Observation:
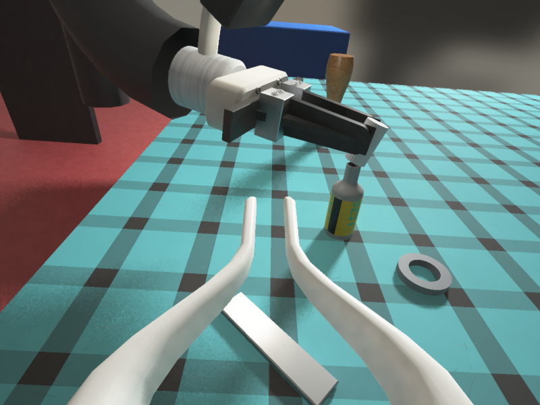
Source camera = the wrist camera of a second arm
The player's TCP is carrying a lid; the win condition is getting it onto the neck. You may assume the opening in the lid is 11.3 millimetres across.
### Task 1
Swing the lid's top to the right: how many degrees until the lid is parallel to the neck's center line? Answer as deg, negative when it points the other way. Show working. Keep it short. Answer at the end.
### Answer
Bottom at (354, 160)
20 mm back along its center line: (370, 134)
If it were straight, that would be at (361, 132)
The difference has a component of 9.5 px to the right
At about 1.58 px/mm, that's 9.5 / 1.58 = 6.0 mm
Its top leans asin(6.0 / 20) = 17° that way, so its bottom points to the left
=> -17
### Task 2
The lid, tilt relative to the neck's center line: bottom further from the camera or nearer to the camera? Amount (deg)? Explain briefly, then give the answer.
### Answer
If it were straight, the lid would be seen about 67° from end-on
It's seen about 76° from end-on
Its top leans 76 - 67 = 9° further from the camera, so its bottom points nearer to the camera
=> 9° nearer
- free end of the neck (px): (354, 164)
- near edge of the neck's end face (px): (353, 167)
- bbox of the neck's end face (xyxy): [346, 161, 361, 167]
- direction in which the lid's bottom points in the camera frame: [-0.39, 0.79, 0.47]
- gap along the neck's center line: 2.7 mm
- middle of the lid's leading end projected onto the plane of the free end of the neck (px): (353, 164)
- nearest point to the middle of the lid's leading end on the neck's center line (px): (354, 160)
